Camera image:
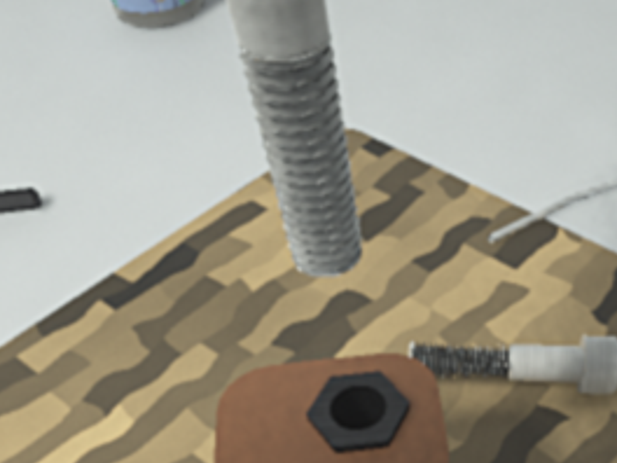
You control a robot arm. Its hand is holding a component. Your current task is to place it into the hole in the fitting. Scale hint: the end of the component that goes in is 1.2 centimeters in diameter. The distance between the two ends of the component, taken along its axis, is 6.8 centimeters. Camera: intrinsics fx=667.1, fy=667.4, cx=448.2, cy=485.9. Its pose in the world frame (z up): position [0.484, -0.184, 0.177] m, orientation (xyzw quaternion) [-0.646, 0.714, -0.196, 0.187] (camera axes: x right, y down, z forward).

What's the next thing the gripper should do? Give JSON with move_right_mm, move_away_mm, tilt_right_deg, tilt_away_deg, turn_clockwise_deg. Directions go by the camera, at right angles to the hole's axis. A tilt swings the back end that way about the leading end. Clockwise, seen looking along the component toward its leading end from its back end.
{"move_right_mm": -0.3, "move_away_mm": 0.0, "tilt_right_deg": 0, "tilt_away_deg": 0, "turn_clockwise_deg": 0}

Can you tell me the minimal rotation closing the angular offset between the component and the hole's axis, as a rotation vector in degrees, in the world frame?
[0, 0, 0]

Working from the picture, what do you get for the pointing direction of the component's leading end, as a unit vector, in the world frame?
[0.00, 0.00, -1.00]

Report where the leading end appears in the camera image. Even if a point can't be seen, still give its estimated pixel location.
x=328, y=255

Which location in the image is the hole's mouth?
x=358, y=407

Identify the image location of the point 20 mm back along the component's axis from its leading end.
x=304, y=139

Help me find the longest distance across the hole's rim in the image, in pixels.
57

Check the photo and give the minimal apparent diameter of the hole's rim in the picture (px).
45

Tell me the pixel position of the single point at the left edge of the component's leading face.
x=293, y=260

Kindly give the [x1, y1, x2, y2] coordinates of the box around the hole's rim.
[329, 385, 386, 430]

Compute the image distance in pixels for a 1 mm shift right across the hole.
4.6

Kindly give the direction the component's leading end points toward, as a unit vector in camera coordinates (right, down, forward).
[0.01, 0.52, 0.85]

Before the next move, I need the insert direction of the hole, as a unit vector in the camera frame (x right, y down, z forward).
[0.01, 0.52, 0.85]

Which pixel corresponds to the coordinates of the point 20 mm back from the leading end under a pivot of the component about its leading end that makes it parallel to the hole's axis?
x=304, y=139

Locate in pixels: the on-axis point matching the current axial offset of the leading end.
x=326, y=255

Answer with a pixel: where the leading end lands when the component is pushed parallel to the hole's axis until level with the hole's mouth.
x=359, y=407
